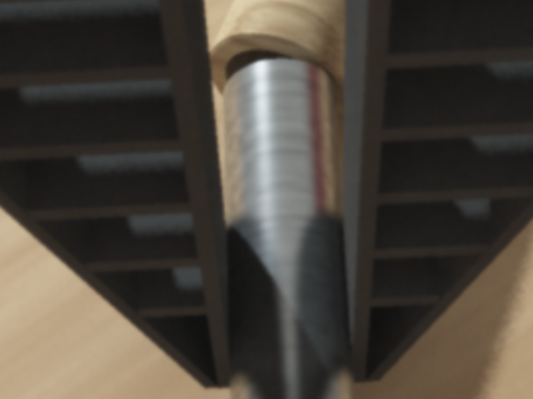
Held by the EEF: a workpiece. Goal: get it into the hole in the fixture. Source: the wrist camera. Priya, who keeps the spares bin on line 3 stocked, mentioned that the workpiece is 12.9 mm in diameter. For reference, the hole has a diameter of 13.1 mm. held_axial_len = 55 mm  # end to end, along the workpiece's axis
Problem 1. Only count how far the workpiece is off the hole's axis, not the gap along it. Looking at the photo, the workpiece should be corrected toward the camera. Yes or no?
No

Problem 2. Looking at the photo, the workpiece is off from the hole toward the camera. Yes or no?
Yes

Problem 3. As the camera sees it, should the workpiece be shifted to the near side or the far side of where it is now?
the far side

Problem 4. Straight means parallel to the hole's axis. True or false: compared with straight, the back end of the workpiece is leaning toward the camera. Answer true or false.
true

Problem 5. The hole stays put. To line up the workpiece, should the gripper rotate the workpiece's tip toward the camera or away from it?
Rotate the tip 6° toward the camera.

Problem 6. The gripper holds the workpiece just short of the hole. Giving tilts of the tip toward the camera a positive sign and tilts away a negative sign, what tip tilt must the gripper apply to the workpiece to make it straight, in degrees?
+6°

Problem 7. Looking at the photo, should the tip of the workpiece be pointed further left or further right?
It should be pointed further right.

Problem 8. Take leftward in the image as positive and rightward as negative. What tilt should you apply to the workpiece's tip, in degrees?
-20°

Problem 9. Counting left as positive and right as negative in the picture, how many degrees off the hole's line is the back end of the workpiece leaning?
-20°
